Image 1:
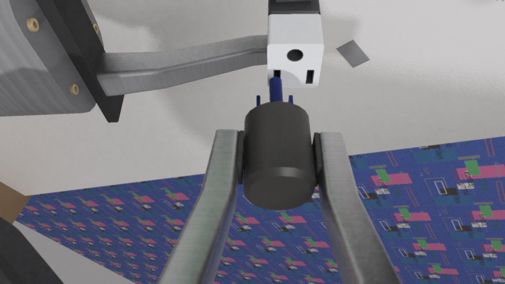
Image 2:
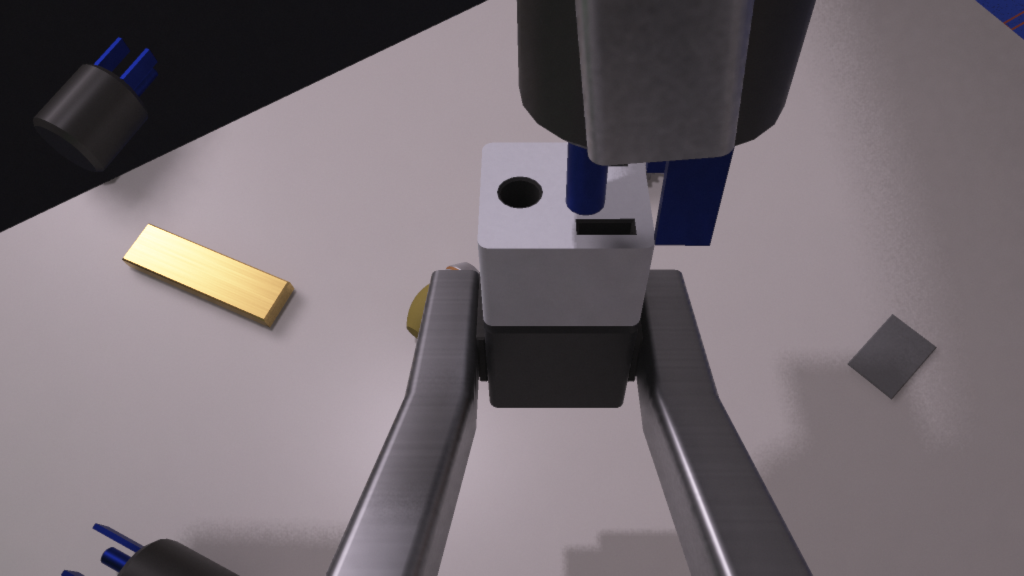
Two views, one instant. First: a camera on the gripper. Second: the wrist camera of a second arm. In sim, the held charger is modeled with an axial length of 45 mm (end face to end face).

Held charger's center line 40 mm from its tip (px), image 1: (278, 181)
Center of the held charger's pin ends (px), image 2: (633, 205)
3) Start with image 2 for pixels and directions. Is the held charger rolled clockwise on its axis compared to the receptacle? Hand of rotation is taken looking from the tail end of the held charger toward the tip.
Yes
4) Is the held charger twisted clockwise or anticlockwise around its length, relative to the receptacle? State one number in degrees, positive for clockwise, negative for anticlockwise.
2
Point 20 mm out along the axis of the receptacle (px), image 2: (571, 63)
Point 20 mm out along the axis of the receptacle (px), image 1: (295, 108)
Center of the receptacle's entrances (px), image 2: (564, 192)
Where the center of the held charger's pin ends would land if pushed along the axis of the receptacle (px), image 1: (274, 82)
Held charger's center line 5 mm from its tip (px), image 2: (637, 174)
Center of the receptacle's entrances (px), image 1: (294, 67)
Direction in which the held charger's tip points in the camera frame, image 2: [0.03, 0.65, 0.76]
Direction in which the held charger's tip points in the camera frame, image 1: [0.00, -0.82, 0.57]
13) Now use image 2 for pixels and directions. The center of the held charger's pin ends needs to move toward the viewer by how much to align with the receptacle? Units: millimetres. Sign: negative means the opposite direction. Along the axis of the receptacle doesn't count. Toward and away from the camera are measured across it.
-6.1
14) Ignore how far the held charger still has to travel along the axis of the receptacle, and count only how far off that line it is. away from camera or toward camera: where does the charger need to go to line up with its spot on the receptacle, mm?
away from camera, 6.1 mm
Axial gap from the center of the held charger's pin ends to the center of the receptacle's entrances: 4.7 mm
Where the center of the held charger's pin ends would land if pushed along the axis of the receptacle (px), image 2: (629, 231)
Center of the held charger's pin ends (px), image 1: (274, 91)
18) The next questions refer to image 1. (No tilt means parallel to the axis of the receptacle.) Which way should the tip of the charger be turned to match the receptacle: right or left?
Right
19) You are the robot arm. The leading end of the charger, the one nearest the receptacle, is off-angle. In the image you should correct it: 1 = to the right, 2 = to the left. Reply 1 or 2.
1
